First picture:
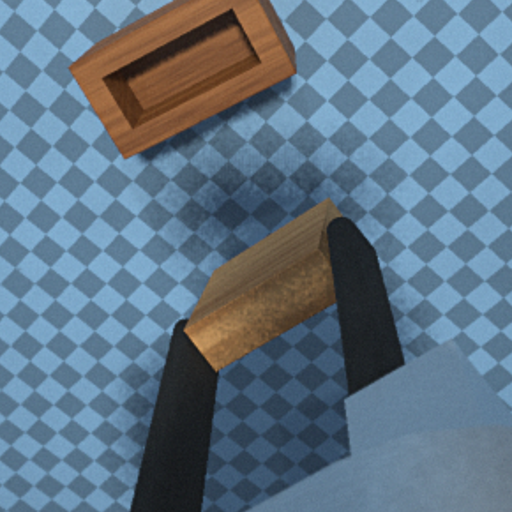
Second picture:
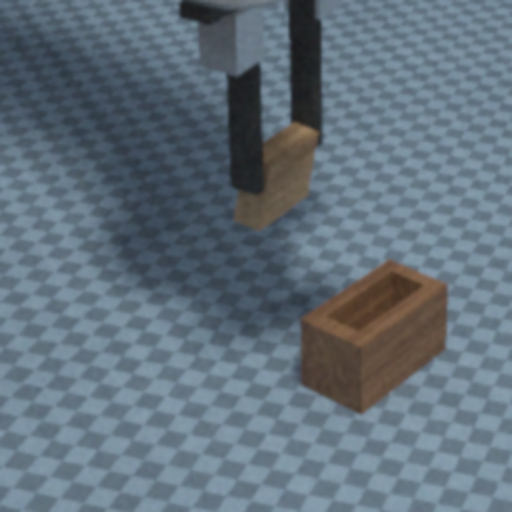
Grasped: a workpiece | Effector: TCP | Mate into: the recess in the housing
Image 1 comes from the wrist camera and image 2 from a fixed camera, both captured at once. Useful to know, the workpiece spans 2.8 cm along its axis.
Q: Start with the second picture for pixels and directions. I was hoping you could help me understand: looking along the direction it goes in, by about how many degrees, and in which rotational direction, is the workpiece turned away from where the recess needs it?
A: 10° counterclockwise
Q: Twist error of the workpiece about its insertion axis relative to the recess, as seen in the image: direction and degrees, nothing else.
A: counterclockwise 10°
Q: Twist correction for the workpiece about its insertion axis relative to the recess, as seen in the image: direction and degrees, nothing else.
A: clockwise 10°
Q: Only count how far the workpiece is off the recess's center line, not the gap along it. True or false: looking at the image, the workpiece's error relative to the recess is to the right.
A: False
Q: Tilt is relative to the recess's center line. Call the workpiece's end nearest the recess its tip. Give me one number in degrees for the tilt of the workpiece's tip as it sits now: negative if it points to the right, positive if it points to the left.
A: +9°
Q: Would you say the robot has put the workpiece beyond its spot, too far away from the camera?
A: Yes
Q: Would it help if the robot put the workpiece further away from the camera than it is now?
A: No
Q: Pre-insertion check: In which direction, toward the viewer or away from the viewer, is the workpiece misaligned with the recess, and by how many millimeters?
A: Away from the viewer, 24.2 mm
